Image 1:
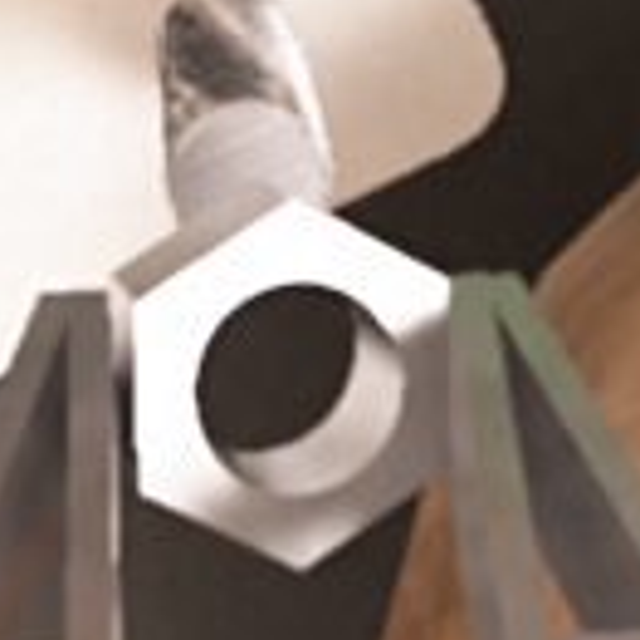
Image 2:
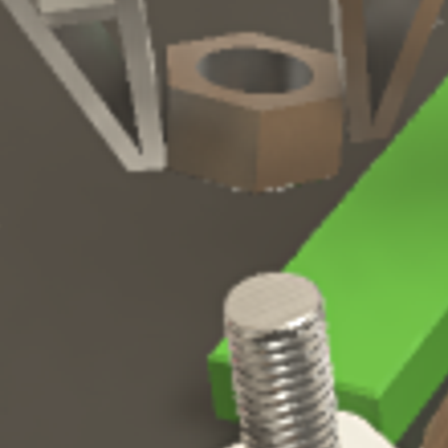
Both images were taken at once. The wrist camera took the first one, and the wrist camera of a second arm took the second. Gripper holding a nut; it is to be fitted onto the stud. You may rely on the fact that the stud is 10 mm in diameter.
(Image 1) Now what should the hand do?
Swing the nut's rear end 12 degrees to the left and 7 degrees further from the camera, pivoting on its leading end. Shift the nut 0.7 mm to the right and 3.0 mm nearer to the camera. Then guide it straight on.
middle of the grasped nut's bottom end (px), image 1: (257, 351)
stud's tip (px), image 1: (248, 185)
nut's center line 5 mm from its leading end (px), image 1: (280, 371)
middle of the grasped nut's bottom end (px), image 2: (248, 153)
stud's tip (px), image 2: (272, 299)
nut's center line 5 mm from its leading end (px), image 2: (252, 104)
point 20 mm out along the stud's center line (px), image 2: (249, 129)
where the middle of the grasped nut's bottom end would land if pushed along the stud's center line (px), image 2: (271, 318)
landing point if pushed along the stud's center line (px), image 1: (242, 234)
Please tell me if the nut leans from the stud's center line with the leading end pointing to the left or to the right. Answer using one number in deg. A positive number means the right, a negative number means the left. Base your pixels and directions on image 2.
-11
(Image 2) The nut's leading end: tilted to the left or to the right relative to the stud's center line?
left
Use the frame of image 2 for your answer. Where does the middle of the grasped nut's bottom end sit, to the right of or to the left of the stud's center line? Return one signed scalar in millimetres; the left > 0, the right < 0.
0.4
